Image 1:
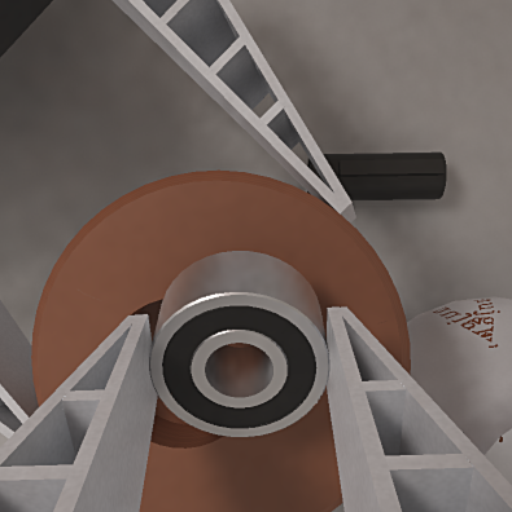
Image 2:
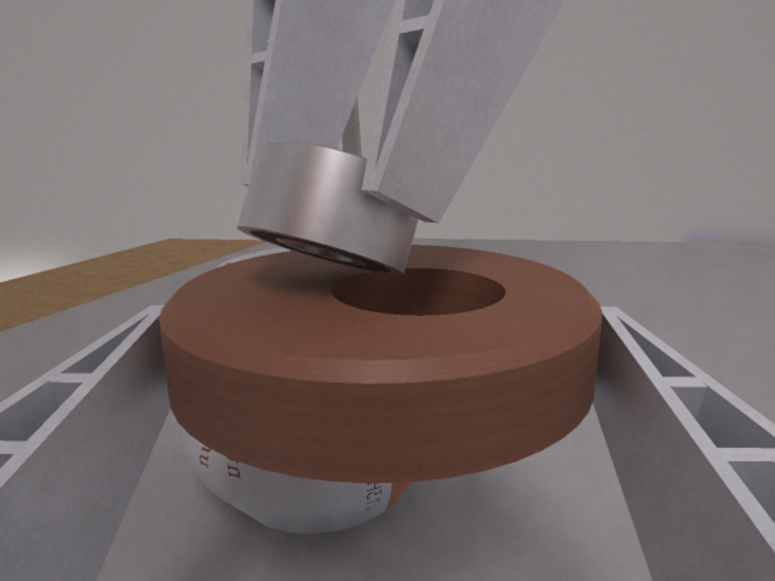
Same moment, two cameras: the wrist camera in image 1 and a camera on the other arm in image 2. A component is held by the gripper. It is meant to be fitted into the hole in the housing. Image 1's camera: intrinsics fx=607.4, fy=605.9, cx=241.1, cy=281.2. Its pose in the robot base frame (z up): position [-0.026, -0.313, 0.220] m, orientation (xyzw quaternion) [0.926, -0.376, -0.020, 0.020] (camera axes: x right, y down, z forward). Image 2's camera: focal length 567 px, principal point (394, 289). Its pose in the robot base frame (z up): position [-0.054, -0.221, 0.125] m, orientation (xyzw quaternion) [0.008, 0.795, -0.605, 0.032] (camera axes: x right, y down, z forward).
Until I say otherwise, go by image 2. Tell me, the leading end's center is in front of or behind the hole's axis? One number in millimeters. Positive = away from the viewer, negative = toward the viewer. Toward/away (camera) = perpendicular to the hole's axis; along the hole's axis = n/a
+2
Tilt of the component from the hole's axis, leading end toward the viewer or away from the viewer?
toward
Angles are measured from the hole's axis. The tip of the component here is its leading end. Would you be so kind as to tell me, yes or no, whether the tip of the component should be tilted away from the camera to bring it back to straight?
Yes
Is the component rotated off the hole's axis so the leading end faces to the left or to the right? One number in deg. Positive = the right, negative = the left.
-16
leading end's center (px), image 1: (240, 322)
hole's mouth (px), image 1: (179, 373)
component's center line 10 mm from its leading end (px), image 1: (239, 353)
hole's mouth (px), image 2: (417, 288)
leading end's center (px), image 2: (321, 252)
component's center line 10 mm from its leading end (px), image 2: (336, 199)
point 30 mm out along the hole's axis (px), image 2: (419, 114)
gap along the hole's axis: 6 mm
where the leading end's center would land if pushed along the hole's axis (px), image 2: (323, 287)
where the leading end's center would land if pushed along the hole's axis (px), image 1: (242, 317)
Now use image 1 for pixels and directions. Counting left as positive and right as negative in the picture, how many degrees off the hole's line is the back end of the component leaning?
-3°
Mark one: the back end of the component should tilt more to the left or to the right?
left
